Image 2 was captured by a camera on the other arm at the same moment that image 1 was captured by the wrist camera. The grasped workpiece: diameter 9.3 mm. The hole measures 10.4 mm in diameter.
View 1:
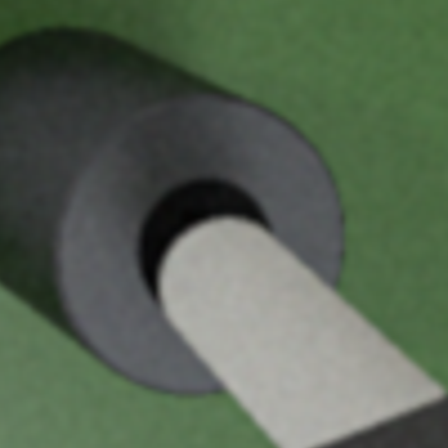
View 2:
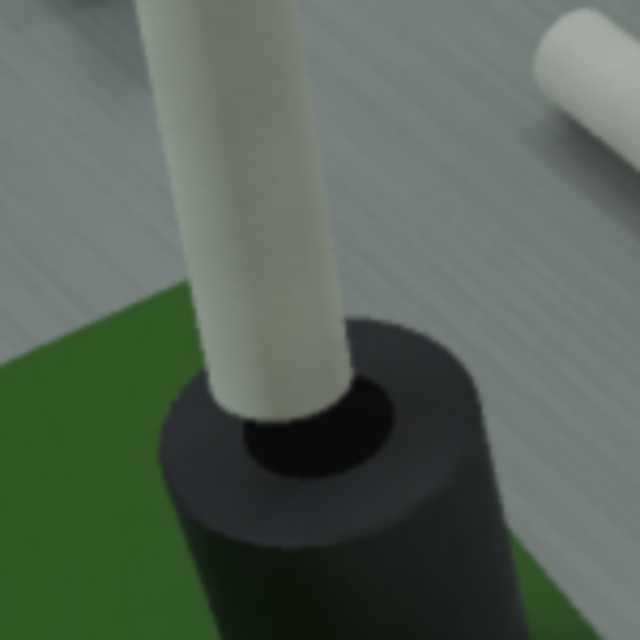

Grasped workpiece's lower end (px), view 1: (226, 285)
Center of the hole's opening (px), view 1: (205, 248)
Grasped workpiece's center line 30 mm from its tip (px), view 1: (327, 387)
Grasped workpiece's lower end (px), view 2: (281, 378)
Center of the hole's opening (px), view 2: (318, 424)
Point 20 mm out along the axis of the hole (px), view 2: (252, 190)
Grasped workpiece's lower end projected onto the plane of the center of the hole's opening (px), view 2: (294, 421)
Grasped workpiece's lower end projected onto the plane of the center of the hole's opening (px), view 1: (207, 272)

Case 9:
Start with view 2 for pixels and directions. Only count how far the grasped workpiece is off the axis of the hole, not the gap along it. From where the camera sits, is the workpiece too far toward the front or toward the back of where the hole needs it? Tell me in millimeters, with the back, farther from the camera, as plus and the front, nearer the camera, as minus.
+0.8 mm

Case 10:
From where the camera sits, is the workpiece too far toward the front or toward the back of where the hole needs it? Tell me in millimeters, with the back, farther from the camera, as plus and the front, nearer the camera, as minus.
+0.8 mm

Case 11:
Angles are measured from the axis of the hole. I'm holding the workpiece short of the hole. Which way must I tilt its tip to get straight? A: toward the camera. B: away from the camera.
B

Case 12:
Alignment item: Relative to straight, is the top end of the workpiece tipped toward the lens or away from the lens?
The top end is tipped 7° away from the lens.

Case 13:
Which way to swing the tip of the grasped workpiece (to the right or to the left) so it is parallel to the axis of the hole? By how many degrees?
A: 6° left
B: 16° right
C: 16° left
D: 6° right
D
